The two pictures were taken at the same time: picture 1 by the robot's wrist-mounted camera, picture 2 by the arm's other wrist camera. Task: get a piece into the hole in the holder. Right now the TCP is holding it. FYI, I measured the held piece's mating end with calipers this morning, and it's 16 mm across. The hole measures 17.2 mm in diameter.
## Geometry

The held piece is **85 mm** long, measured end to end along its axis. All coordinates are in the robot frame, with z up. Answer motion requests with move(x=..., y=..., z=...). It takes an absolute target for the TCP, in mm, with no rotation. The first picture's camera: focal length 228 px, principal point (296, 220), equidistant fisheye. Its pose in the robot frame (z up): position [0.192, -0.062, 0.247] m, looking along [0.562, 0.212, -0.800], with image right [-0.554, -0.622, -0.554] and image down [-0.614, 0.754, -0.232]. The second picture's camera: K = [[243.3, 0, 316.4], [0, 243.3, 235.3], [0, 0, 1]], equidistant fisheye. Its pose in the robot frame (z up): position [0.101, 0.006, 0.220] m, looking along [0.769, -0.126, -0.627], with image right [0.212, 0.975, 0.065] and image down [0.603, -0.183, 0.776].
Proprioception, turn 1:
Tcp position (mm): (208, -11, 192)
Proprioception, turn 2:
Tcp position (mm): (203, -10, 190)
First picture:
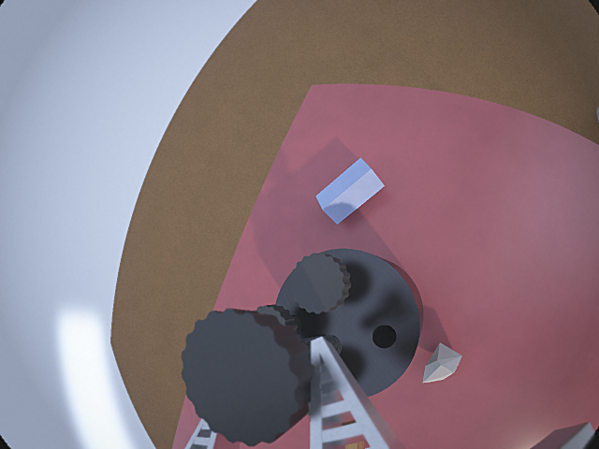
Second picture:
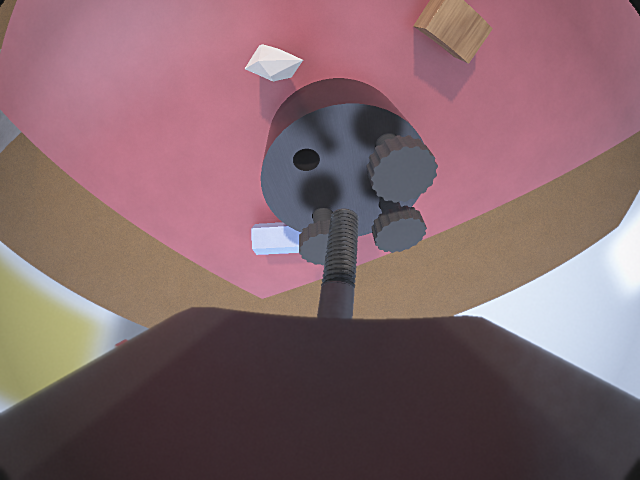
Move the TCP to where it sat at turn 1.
move(x=208, y=-11, z=192)
